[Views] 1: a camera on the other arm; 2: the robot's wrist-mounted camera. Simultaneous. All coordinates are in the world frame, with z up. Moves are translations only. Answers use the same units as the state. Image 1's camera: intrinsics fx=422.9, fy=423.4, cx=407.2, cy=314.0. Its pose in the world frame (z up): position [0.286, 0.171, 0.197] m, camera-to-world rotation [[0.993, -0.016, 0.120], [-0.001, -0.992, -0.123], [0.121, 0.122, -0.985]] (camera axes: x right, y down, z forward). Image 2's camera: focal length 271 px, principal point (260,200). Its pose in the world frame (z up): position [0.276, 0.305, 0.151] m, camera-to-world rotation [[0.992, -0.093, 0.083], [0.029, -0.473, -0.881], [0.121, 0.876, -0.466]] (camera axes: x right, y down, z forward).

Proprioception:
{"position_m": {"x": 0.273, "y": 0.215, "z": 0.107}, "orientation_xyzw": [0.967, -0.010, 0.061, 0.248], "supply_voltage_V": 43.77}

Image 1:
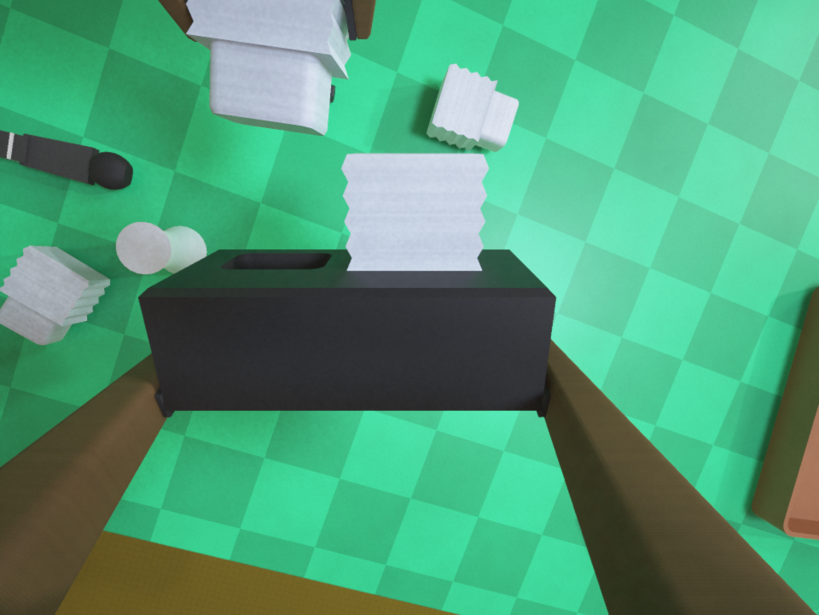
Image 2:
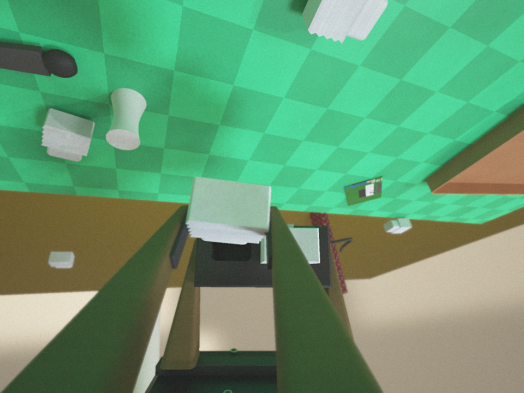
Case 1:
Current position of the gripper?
{"x": 0.273, "y": 0.215, "z": 0.107}
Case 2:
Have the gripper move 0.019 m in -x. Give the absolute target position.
{"x": 0.254, "y": 0.215, "z": 0.107}
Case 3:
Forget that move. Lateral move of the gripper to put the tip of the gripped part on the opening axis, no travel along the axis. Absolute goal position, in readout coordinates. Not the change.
{"x": 0.273, "y": 0.213, "z": 0.113}
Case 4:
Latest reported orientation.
[0.967, -0.010, 0.061, 0.248]
